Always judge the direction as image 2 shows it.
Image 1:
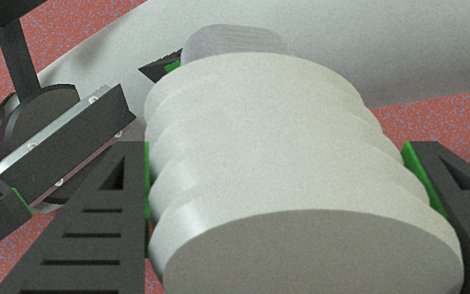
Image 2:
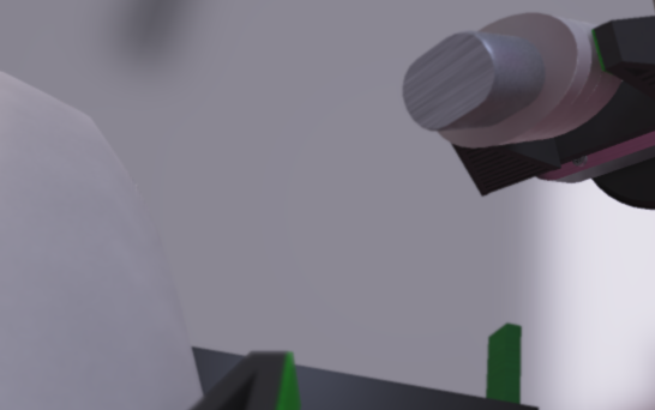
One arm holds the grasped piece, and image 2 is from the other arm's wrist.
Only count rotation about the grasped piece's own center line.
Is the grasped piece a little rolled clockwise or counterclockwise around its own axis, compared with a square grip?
Counterclockwise
